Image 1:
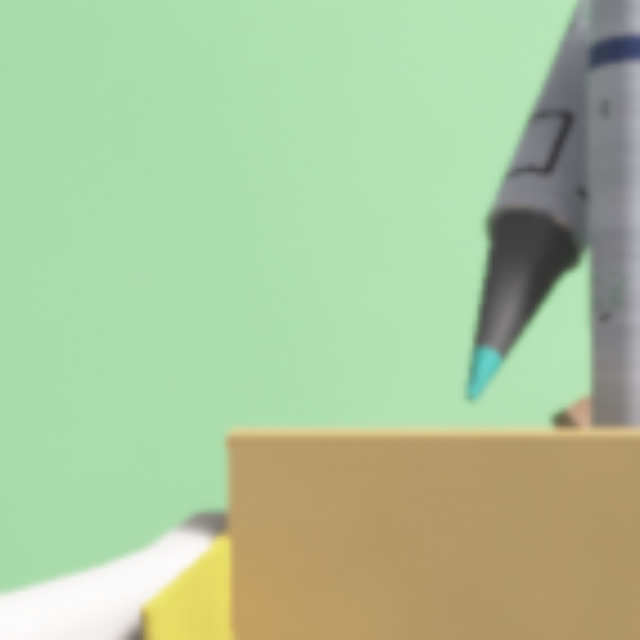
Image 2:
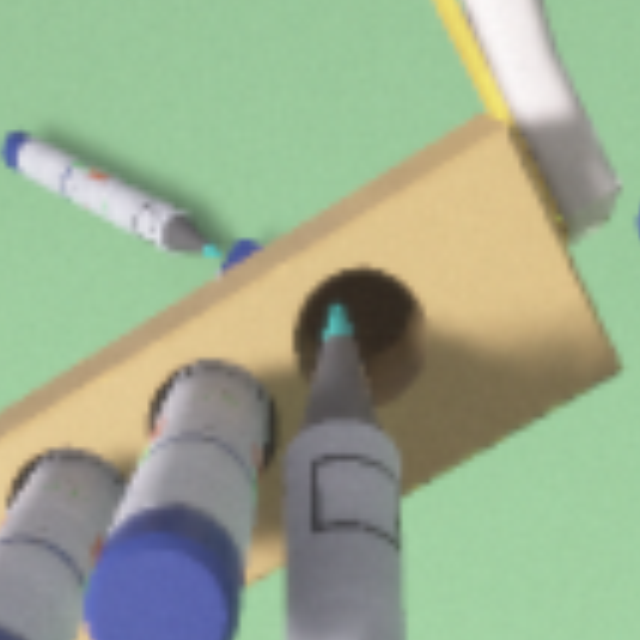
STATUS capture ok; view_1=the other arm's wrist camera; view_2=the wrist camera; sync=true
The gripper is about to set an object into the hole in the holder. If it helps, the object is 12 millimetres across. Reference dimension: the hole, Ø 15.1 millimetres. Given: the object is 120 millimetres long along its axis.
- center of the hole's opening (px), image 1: (471, 430)
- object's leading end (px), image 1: (470, 398)
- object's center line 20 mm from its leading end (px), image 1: (527, 257)
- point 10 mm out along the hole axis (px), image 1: (470, 339)
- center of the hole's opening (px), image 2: (361, 340)
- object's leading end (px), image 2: (338, 310)
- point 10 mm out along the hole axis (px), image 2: (362, 352)
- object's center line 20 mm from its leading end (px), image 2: (341, 446)
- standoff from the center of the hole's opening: 3.3 mm
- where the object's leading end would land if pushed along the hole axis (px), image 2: (338, 306)
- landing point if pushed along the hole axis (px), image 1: (470, 429)
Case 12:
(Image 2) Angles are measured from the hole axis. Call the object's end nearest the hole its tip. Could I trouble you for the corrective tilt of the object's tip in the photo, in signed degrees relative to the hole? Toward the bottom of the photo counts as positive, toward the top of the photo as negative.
+35°
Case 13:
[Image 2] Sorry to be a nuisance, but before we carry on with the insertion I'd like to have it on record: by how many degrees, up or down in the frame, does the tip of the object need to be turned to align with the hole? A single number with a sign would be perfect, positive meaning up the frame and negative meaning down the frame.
-35°
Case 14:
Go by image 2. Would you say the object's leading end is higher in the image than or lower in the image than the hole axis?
higher
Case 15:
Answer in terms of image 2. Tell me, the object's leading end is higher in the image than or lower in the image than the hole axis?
higher
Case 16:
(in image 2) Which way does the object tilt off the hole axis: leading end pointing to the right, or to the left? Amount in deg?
1° left
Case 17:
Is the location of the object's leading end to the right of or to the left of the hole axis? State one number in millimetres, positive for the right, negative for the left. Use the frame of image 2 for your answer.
-2.6
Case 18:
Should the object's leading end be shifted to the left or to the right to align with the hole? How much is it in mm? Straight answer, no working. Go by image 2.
2.6 mm right
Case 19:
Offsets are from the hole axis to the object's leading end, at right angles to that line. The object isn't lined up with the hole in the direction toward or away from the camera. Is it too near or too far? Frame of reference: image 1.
Too near
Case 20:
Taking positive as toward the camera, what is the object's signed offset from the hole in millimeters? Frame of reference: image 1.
+4.3 mm
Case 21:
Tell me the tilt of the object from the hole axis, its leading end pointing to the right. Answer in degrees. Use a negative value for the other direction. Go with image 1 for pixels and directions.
-19
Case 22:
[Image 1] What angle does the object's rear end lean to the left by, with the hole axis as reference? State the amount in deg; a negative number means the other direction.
-19
